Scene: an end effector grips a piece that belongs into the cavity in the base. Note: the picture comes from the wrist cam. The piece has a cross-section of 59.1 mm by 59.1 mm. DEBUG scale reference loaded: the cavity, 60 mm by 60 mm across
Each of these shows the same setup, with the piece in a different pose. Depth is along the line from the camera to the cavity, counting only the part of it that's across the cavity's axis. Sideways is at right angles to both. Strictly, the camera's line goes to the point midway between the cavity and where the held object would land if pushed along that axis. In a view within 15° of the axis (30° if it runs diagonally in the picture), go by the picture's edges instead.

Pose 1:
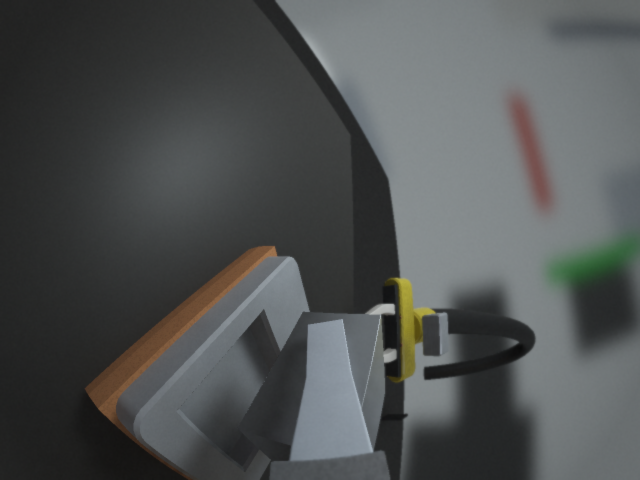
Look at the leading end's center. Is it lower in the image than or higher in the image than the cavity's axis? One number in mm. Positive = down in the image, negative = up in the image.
-4.6
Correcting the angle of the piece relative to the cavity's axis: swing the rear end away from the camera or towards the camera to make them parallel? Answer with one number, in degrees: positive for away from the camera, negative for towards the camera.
-1

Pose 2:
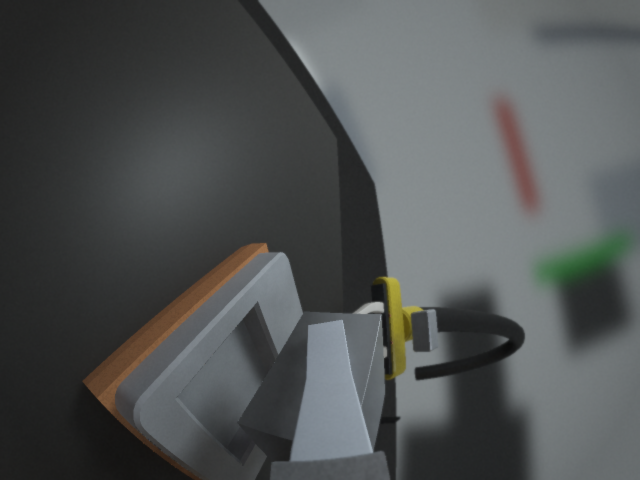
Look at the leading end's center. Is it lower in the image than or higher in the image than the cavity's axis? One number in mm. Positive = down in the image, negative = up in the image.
0.0
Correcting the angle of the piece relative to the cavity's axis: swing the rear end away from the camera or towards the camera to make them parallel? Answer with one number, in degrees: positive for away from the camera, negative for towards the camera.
0

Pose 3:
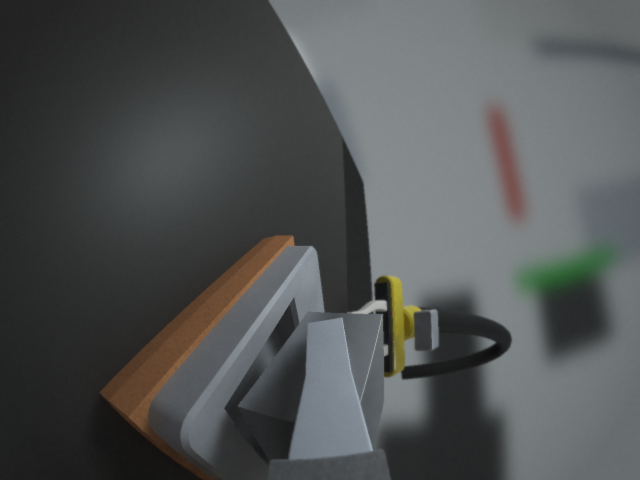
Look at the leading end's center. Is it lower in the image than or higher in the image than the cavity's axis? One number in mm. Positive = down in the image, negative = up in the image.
3.0
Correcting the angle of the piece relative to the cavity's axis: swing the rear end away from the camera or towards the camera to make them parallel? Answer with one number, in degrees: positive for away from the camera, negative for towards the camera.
5

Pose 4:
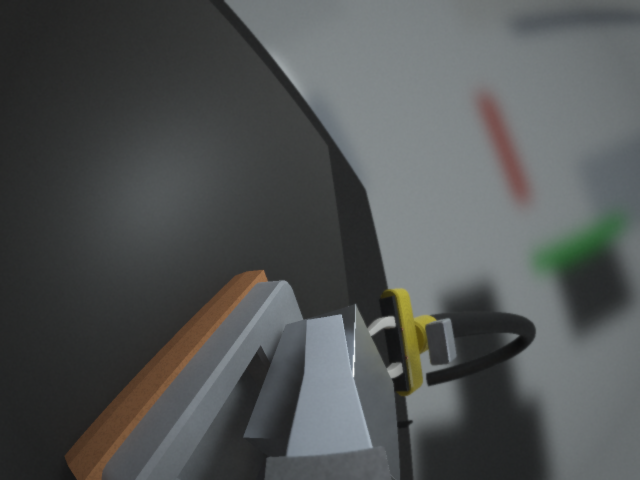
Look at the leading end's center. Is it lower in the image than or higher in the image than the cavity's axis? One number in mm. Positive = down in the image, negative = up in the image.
-20.0

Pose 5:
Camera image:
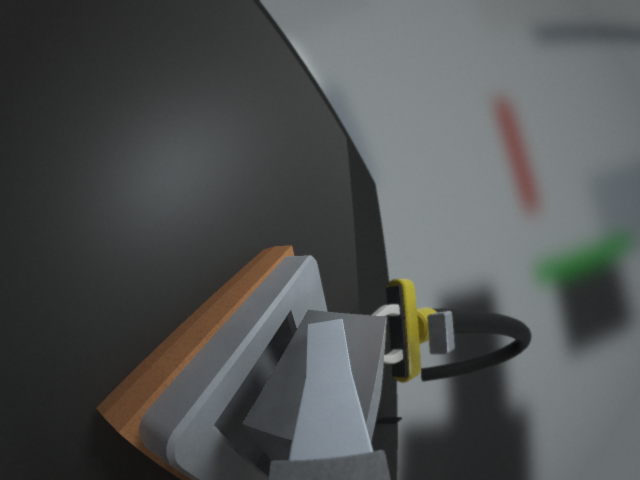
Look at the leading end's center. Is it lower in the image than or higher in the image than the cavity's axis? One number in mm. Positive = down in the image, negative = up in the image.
-3.9
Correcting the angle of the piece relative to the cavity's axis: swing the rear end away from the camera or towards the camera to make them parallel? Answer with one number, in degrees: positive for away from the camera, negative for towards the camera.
-4

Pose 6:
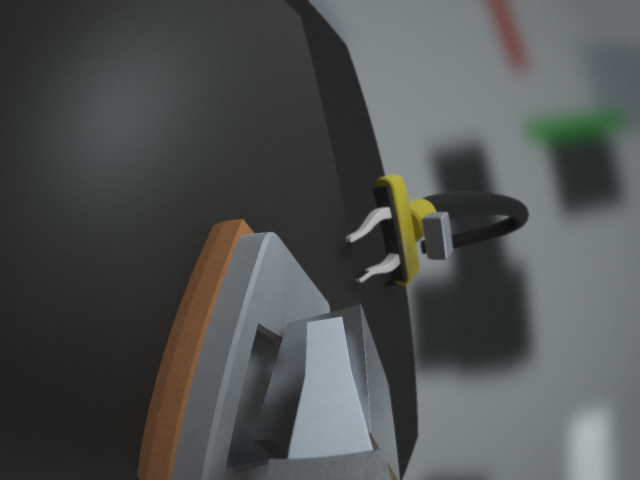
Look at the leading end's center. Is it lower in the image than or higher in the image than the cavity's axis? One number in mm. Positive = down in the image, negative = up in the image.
0.6
